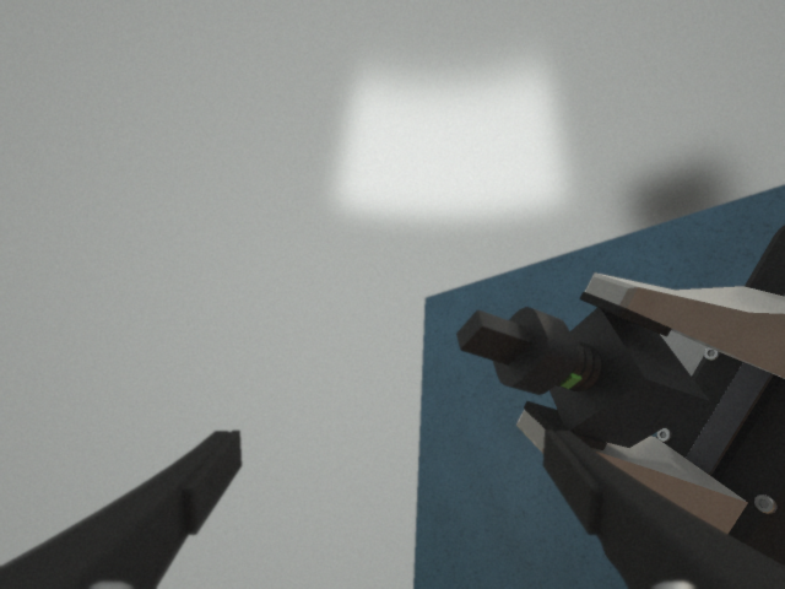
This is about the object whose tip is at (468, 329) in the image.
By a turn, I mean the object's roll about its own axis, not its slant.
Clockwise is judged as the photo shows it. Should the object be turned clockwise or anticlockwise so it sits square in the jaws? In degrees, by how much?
Anticlockwise, 27°
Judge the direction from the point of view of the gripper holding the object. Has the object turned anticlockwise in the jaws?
Yes
